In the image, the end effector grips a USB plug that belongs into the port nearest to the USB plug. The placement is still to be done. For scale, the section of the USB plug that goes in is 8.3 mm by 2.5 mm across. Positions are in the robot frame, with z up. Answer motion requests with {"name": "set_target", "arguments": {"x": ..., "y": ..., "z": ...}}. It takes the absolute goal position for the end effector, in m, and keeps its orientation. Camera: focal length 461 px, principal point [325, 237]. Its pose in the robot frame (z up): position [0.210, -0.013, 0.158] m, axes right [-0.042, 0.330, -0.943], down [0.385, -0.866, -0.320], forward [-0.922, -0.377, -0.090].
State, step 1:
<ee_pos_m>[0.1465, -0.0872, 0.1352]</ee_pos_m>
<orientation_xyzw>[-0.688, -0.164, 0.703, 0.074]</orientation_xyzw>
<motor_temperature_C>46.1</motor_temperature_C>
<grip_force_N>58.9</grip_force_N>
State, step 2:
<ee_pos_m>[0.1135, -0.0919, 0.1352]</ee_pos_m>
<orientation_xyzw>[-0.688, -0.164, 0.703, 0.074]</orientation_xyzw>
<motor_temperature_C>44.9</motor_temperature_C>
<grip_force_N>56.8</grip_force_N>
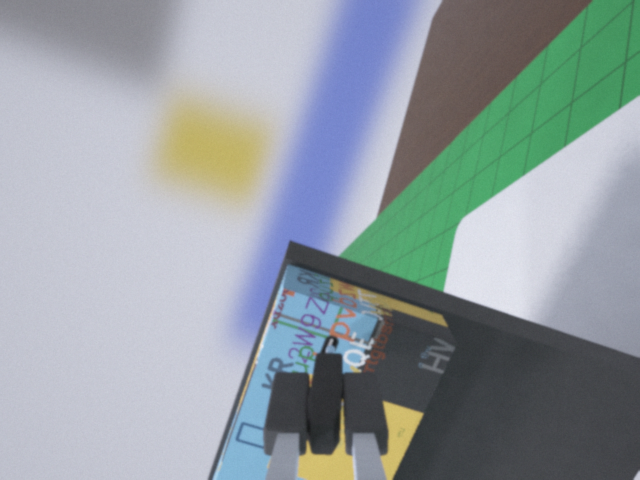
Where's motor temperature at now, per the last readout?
44.9 C
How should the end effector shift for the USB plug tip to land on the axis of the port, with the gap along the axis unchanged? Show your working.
Now at [0.1135, -0.0919, 0.1352]
Move by [0.0000, -0.0004, 0.0005]
x: 0.1135 + 0.0000 = 0.1135
y: -0.0919 - 0.0004 = -0.0923
z: 0.1352 + 0.0005 = 0.1357
Final answer: {"name": "set_target", "arguments": {"x": 0.1135, "y": -0.0923, "z": 0.1357}}
